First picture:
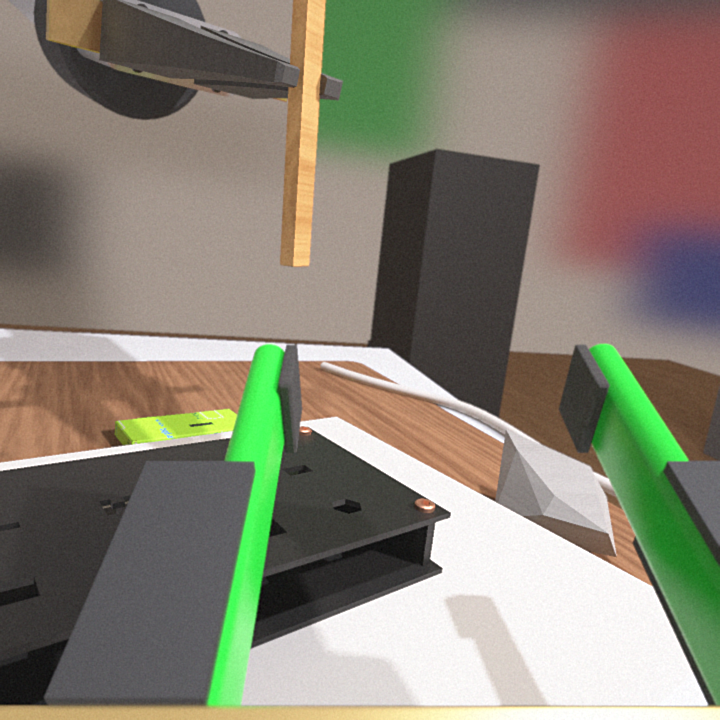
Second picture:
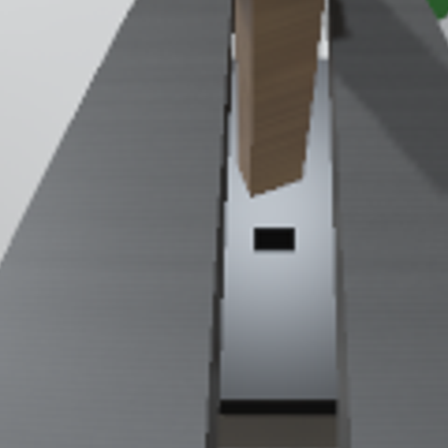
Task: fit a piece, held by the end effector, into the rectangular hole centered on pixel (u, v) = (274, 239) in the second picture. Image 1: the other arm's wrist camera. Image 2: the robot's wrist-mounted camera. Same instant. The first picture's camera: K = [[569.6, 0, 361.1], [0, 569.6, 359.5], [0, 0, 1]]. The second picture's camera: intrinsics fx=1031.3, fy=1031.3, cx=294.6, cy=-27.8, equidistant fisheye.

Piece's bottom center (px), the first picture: (294, 266)
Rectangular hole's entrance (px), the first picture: (297, 470)
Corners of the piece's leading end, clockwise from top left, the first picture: (279, 265), (295, 264), (309, 266), (293, 267)
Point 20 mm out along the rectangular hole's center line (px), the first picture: (302, 410)
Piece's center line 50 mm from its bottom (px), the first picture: (304, 93)
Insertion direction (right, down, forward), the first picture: [-0.10, 0.97, 0.21]
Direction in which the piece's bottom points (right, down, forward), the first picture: [-0.08, 0.97, 0.23]
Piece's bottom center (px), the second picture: (270, 174)
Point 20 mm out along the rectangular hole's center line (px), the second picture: (274, 205)
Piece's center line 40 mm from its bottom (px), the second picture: (277, 36)
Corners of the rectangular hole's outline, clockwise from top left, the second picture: (253, 226), (295, 227), (295, 252), (253, 252)
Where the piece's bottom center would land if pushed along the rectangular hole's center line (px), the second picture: (272, 295)
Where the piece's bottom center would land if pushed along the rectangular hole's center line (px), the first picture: (279, 456)
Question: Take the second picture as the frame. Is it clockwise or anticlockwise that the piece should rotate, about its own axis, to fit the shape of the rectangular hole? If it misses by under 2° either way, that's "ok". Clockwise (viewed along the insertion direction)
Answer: Clockwise
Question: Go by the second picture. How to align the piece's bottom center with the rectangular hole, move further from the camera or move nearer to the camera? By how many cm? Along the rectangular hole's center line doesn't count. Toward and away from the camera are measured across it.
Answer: Further, 1.21 cm
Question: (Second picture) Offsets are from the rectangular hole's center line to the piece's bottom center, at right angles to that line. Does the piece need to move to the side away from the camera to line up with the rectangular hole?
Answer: Yes
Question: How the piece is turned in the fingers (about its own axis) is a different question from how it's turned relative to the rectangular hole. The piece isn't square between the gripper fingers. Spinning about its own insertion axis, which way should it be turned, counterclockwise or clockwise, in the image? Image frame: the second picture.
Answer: clockwise
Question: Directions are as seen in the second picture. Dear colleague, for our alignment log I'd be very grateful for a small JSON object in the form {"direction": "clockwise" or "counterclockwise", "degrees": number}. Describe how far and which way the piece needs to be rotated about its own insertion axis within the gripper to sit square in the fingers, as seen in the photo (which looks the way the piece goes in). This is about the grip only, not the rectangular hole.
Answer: {"direction": "clockwise", "degrees": 22}
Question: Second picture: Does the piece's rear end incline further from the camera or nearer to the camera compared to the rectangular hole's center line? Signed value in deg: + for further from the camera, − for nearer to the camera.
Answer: 0
